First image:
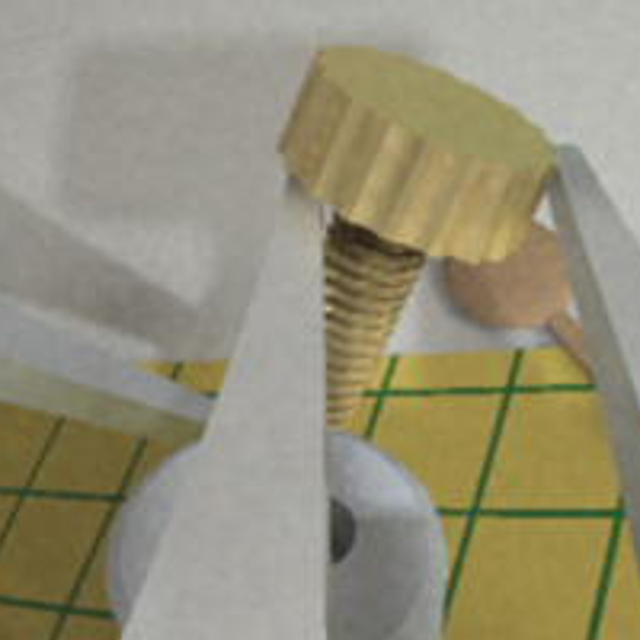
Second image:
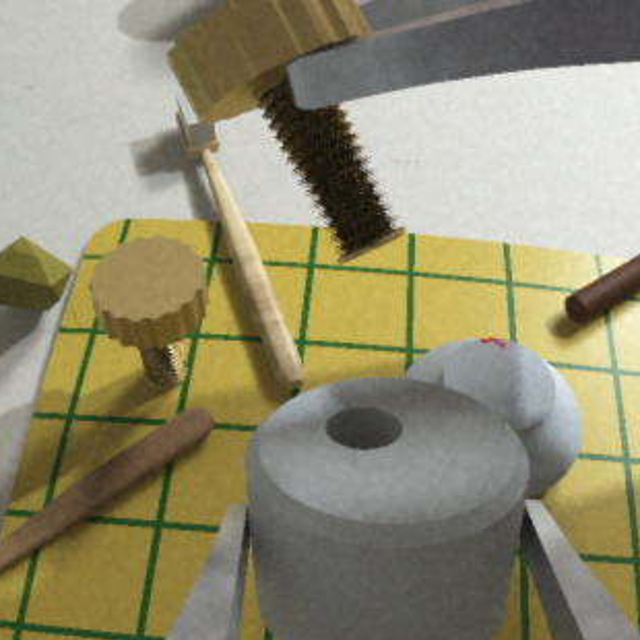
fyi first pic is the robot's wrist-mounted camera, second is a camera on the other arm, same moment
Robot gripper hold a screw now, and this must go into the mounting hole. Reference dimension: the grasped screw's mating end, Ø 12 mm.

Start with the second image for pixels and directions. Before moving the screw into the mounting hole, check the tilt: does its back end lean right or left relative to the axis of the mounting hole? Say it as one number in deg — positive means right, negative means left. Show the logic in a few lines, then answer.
Leading end at (372, 248)
30 mm back along its center line: (283, 71)
If it were straight, that would be at (375, 50)
The difference has a component of 95.7 px left
At about 7.09 px/mm, that's 95.7 / 7.09 = 13.5 mm
Its back end leans asin(13.5 / 30) = 27° that way, so its leading end points right
Final answer: -27
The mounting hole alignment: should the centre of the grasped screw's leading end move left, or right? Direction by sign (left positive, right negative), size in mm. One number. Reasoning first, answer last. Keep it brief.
Leading end at (372, 248), mounting hole at (363, 427)
Gap along the axis ≈ 31.4 mm
Pushed straight in, it lands at (369, 423)
Its miss has a component of 5.3 px right
Scale that way ≈ 5.99 px/mm
Offset = 5.3 / 5.99 = 0.9 mm
Final answer: 0.9
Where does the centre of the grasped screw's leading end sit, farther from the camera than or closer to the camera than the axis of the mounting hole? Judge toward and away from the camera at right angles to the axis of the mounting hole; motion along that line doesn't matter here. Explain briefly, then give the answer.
The second image: leading end at (372, 248), mounting hole at (363, 427)
The first image: leading end at (304, 401), mounting hole at (310, 531)
Let g be the gap along the axis, d the offset away from the second image's camera, and s the offset to the right in the second image
s ≈ 0.9 mm
In the second image it looks 26.9 mm out along the axis: 0.84 g + 0.55 d = 26.9
In the first image it looks 0.8 mm across the axis (right is positive): 0.92 d - 0.38 s = 0.8
Solving: g = 31.2 mm, d = 1.2 mm
Final answer: Farther
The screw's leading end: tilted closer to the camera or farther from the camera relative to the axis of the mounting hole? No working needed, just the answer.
Closer
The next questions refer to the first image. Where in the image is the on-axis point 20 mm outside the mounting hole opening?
(302, 448)
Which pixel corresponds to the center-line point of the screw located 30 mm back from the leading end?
(404, 182)
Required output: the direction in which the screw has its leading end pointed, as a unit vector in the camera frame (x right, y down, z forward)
[-0.37, 0.87, 0.34]
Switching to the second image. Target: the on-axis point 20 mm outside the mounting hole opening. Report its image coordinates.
(365, 319)
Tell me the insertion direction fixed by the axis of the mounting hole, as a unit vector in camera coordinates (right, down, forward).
[0.01, 0.77, 0.63]
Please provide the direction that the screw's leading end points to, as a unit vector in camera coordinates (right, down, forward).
[0.44, 0.85, 0.30]
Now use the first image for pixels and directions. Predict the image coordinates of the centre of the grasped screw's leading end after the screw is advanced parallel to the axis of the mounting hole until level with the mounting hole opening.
(316, 538)
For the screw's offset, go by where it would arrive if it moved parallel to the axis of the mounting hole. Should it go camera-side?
No.
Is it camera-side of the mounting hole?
Yes.
